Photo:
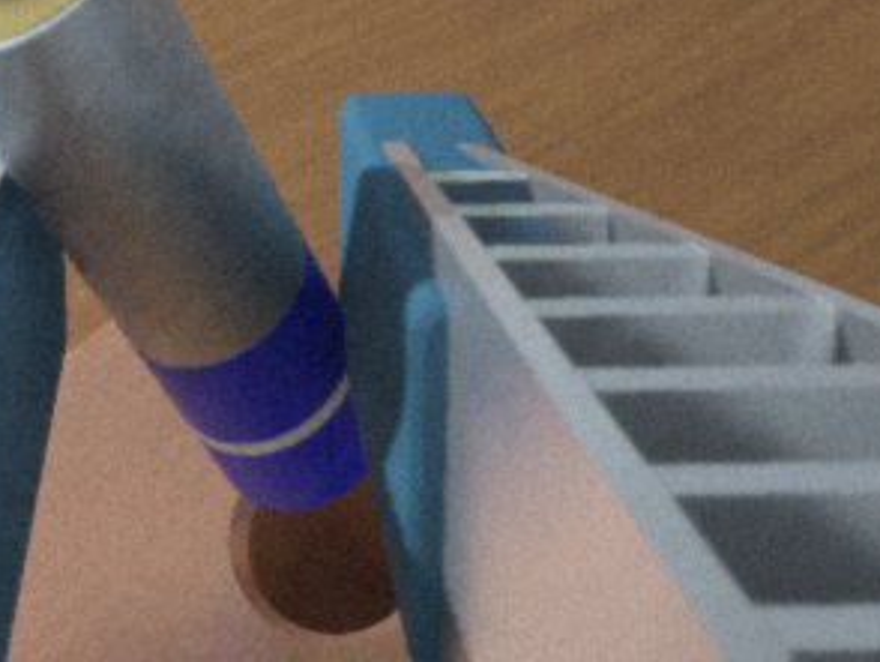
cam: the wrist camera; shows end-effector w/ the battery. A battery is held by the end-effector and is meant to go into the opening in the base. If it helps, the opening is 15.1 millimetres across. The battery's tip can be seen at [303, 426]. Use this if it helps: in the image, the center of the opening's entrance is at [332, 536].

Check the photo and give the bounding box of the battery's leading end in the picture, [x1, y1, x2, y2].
[219, 346, 390, 513]
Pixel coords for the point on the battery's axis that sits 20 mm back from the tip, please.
[208, 274]
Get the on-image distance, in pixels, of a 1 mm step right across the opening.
11.6
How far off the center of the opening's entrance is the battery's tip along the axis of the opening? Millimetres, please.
16.9 mm
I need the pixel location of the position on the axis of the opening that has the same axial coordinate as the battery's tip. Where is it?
[321, 429]
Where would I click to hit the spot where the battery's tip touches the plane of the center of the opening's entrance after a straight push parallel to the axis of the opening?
[316, 533]
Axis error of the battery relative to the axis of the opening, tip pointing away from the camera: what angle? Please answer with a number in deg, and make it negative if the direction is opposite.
-2
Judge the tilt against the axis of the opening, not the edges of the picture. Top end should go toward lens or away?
toward
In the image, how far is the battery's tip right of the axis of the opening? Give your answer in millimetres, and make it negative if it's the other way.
-1.3
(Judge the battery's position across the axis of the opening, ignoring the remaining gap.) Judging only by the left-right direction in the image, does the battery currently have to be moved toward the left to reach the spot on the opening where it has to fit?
No
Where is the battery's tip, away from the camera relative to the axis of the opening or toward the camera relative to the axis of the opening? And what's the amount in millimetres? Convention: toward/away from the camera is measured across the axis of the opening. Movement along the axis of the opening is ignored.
Away, 0.4 mm
